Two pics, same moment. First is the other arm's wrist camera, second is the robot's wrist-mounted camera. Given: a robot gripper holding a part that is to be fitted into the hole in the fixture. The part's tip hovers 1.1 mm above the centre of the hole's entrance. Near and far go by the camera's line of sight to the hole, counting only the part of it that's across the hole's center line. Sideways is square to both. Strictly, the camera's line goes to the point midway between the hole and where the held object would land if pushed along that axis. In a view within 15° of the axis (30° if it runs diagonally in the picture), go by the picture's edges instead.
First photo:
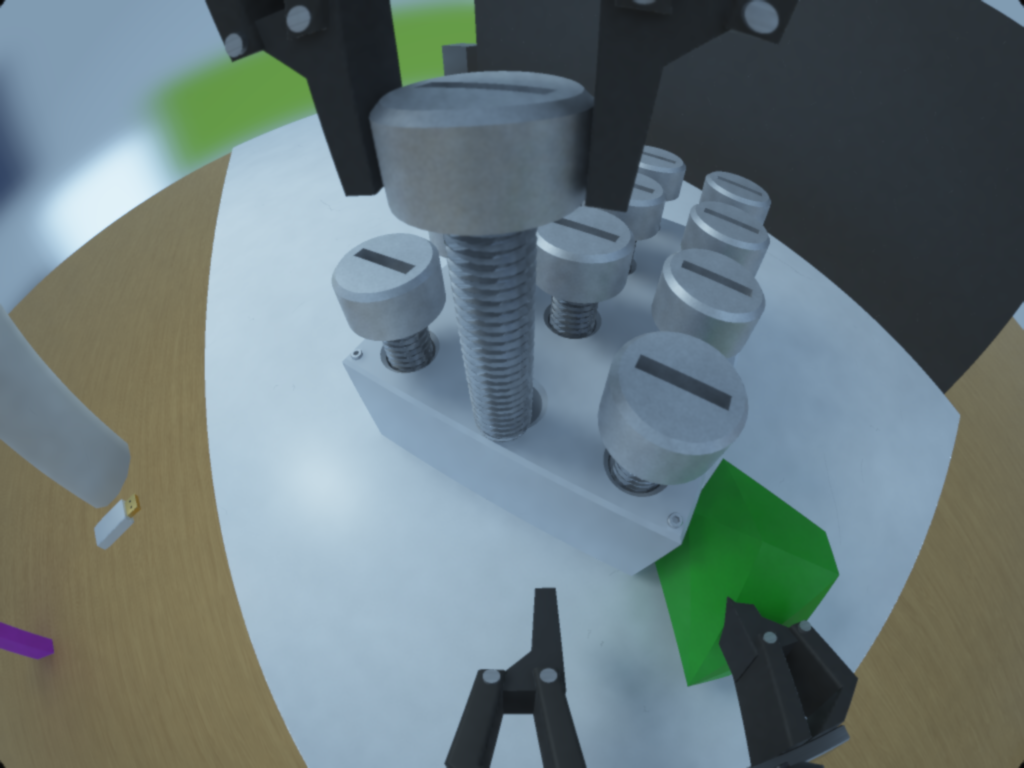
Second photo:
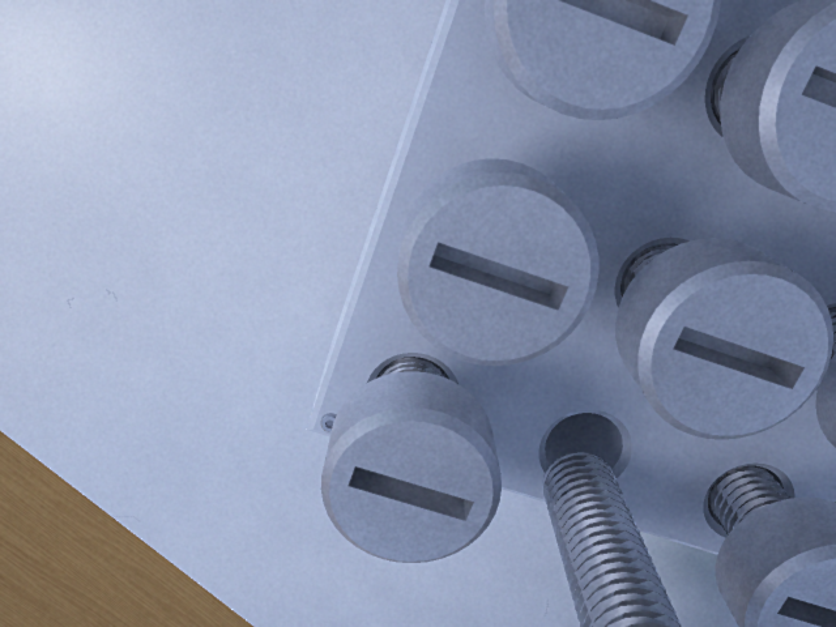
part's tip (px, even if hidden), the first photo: (503, 418)
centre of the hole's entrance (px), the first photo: (513, 400)
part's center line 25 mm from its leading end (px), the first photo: (499, 374)
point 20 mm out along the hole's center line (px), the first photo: (512, 365)
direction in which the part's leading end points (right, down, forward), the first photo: [0.02, 0.59, 0.81]
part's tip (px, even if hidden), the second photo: (577, 481)
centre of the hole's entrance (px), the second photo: (585, 451)
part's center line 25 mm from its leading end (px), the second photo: (598, 538)
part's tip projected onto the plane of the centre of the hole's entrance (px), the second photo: (576, 478)
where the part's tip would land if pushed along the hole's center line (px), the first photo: (503, 419)
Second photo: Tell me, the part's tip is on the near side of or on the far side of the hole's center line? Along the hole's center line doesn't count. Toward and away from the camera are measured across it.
far side
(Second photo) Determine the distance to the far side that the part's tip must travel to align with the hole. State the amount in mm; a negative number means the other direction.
-7.4
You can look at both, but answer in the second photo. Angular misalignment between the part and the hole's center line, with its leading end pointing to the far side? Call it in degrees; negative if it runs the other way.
0
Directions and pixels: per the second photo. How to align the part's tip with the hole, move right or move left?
right
